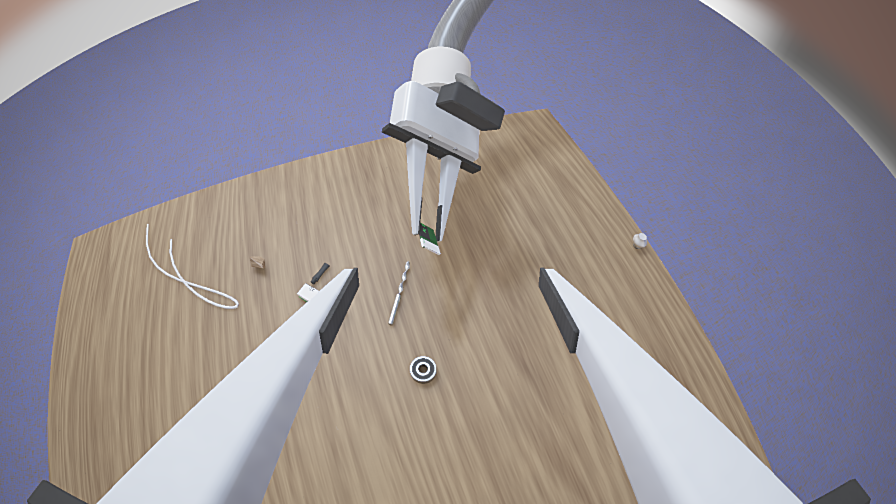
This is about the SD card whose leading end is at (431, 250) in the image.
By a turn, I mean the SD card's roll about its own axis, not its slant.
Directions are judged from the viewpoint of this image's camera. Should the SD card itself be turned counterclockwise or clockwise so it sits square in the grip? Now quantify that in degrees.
counterclockwise, 10°
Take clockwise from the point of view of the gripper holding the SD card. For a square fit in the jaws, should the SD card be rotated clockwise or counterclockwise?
clockwise
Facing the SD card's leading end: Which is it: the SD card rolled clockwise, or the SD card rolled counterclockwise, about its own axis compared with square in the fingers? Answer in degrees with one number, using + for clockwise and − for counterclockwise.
10
